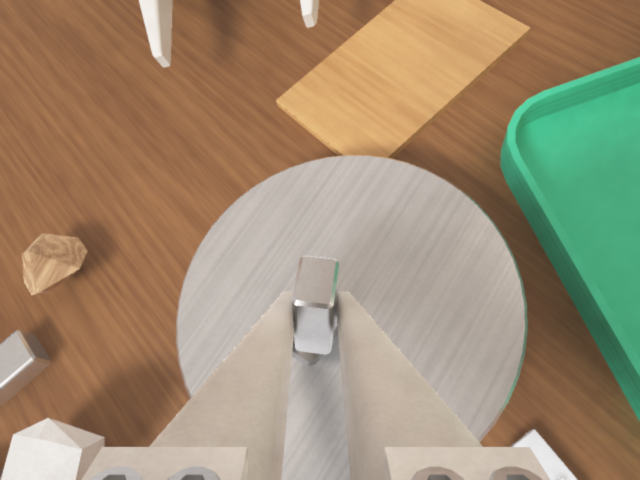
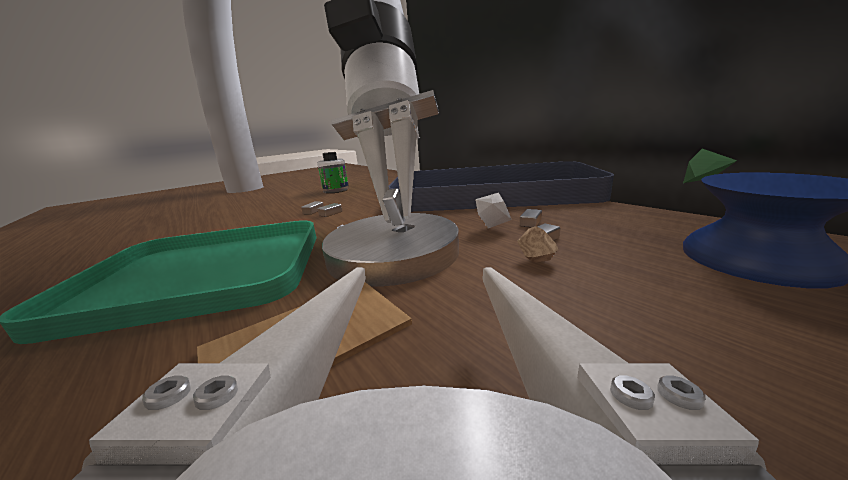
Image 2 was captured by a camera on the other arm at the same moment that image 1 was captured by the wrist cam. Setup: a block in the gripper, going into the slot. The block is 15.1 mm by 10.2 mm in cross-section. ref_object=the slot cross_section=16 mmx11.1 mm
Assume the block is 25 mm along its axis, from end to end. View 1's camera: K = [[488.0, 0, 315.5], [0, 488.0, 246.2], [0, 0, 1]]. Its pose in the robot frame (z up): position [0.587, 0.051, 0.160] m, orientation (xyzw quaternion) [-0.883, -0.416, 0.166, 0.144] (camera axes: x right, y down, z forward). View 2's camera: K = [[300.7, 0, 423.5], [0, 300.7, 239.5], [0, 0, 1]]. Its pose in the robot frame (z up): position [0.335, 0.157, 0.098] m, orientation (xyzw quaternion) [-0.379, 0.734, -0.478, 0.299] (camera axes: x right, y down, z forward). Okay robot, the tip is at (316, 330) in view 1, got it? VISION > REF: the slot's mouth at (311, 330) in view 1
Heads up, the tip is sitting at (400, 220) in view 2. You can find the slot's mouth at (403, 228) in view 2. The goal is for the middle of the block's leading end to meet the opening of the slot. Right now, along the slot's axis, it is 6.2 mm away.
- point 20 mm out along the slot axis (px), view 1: (297, 312)
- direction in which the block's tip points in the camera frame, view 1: [0.00, 0.63, 0.78]
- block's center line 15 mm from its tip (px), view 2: (394, 204)
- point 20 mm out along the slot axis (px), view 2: (401, 204)
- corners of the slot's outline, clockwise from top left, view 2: (392, 230), (405, 224), (415, 226), (402, 232)
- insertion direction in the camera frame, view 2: [0.08, 0.93, 0.37]
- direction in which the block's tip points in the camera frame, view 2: [0.26, 0.78, 0.57]
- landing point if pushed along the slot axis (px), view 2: (401, 227)
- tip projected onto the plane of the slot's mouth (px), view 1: (319, 335)
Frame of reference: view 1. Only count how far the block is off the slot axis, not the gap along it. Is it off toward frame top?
No
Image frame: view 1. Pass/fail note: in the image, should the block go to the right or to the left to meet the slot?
To the left
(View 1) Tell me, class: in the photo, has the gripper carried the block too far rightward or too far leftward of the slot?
It has carried it too far rightward.
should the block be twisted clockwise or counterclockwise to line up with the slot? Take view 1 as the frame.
clockwise
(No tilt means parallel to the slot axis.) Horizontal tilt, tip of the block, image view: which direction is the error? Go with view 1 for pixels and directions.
Left
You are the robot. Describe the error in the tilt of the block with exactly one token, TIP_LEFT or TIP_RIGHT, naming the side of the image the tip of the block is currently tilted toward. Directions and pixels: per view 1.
TIP_LEFT
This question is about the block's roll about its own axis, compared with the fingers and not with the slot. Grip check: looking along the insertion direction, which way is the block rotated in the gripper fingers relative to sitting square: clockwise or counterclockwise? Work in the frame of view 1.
Clockwise
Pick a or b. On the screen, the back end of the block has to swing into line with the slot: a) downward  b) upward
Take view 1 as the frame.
a
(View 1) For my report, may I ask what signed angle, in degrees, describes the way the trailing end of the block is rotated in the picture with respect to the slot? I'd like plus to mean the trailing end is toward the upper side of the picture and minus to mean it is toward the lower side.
+15°
